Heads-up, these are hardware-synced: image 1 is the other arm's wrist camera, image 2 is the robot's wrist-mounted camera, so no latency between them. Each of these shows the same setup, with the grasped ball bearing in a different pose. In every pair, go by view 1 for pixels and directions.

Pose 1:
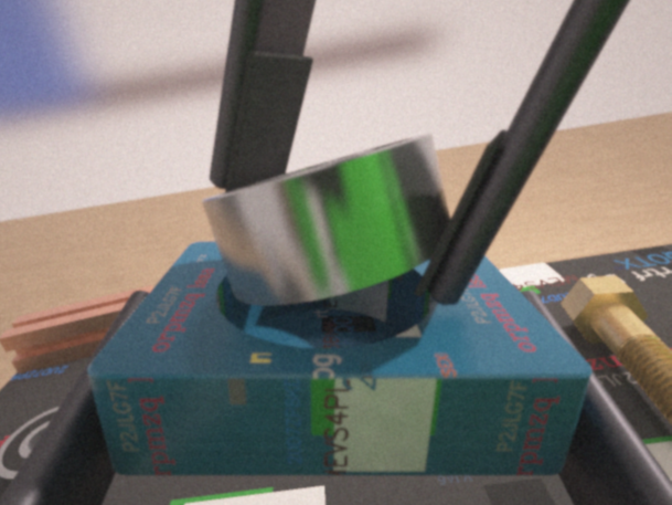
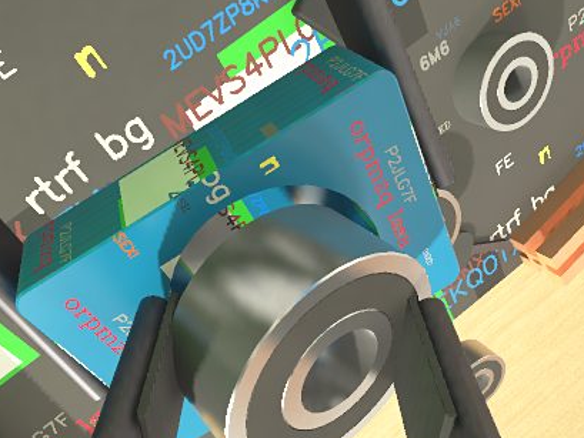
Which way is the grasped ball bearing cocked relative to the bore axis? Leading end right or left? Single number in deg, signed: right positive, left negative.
16.3
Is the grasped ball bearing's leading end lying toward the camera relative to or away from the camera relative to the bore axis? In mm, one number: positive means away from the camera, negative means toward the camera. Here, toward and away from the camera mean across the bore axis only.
-1.5
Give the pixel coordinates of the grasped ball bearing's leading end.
(340, 257)

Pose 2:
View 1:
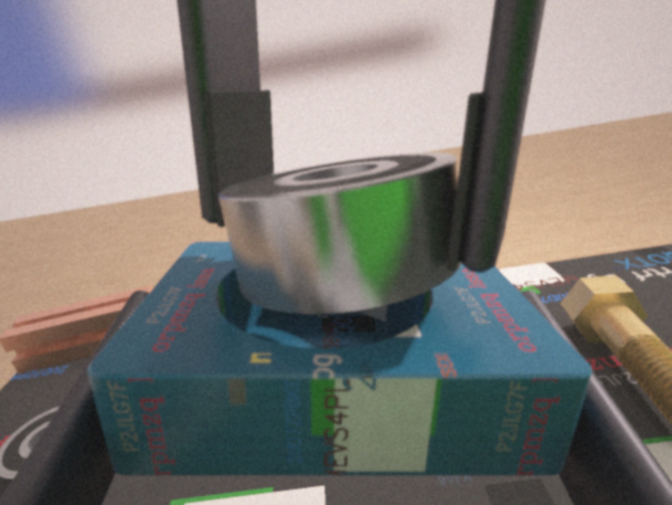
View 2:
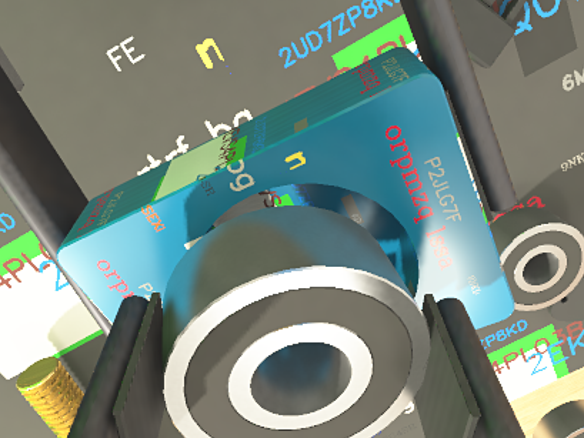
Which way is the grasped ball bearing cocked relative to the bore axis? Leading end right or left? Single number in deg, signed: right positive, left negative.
9.1
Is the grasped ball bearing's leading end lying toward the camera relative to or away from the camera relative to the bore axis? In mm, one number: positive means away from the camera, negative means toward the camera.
-0.8
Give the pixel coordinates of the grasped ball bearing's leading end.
(347, 263)

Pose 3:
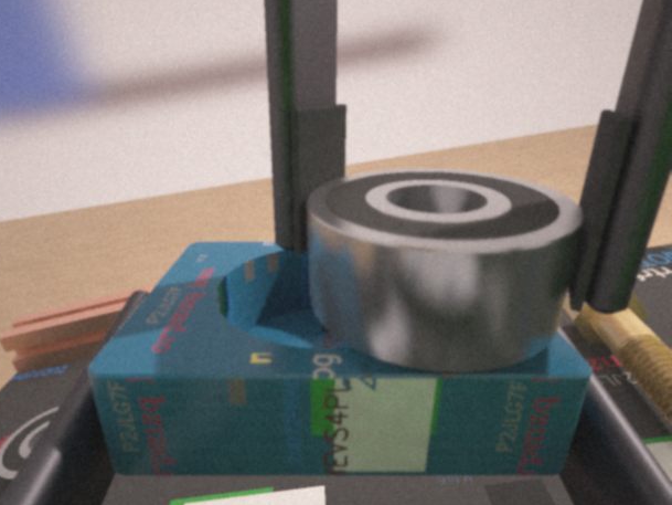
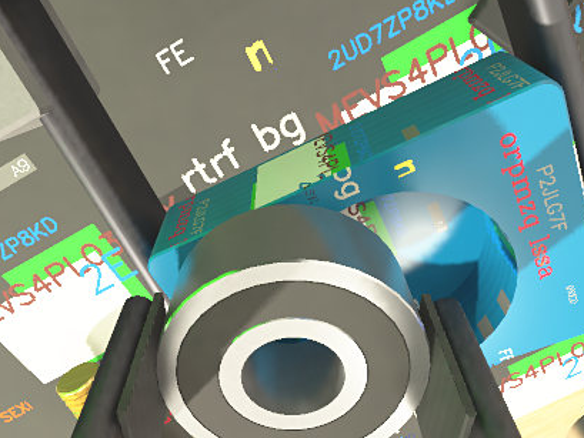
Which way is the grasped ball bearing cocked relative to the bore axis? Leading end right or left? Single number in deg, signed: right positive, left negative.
1.3
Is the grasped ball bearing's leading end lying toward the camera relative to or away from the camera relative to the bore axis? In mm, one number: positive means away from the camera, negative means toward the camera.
-5.5
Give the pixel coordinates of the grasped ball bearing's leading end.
(426, 292)

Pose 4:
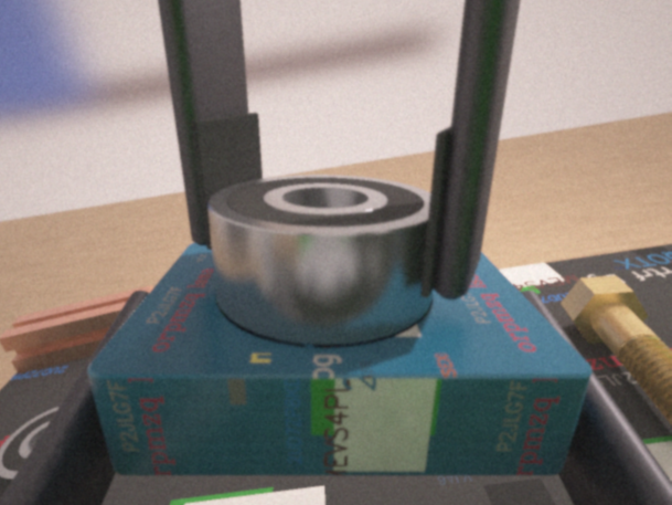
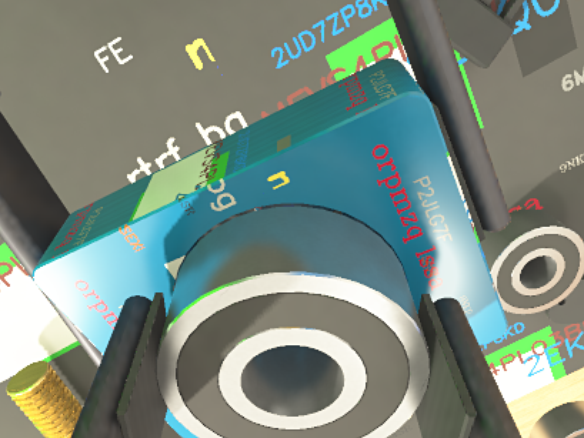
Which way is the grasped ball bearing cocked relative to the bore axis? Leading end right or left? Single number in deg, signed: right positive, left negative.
-0.7
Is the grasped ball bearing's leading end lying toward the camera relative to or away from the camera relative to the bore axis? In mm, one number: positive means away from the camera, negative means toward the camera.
0.0
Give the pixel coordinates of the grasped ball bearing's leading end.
(323, 283)

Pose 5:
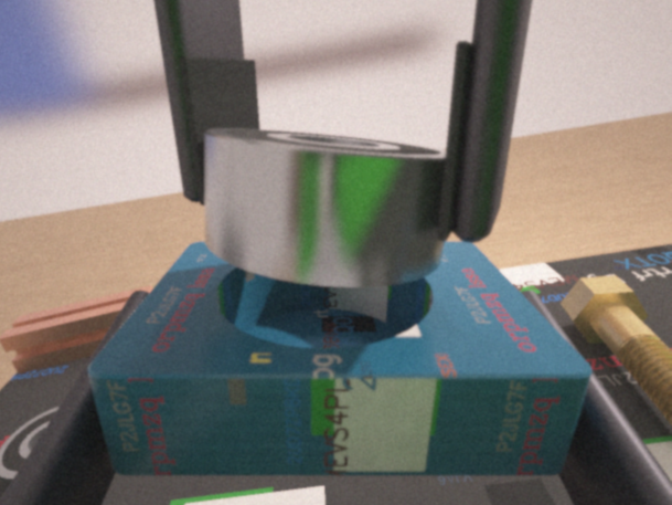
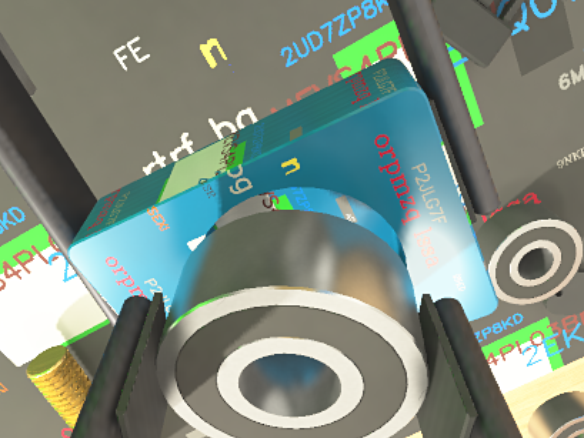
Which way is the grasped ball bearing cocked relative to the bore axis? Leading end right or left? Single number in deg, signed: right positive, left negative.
-5.3
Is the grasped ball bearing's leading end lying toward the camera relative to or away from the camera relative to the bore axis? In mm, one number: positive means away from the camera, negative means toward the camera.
-3.3
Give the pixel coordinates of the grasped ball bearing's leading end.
(323, 239)

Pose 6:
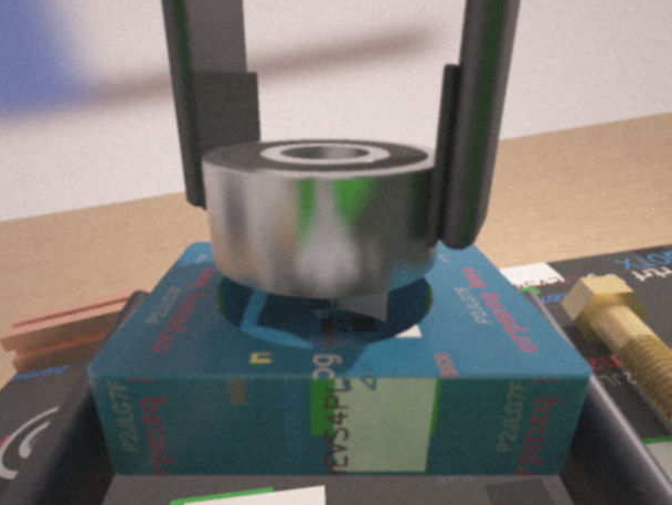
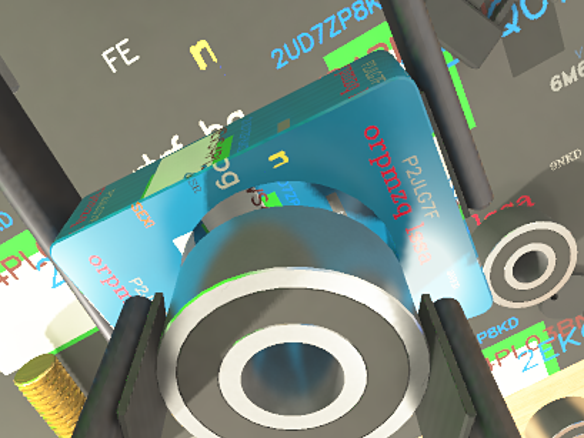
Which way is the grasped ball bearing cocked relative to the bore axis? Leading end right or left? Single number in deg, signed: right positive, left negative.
0.0
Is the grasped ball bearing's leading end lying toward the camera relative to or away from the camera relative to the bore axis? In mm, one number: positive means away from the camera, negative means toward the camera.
0.0
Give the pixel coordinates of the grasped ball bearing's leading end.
(324, 245)
